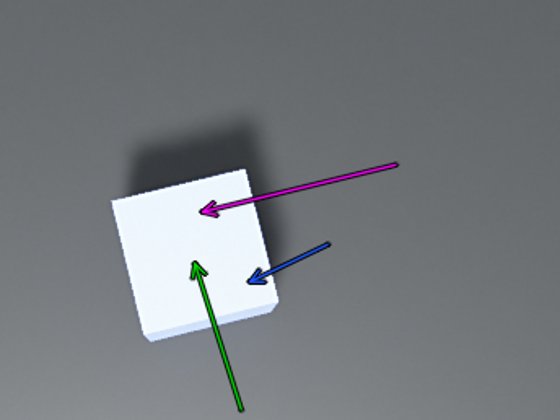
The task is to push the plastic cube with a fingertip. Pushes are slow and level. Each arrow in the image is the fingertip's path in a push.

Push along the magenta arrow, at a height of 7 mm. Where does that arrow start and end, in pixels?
From (396, 164) to (202, 211)

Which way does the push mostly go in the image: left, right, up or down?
left

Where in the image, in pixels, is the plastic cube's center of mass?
(195, 259)

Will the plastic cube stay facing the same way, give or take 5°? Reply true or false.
false
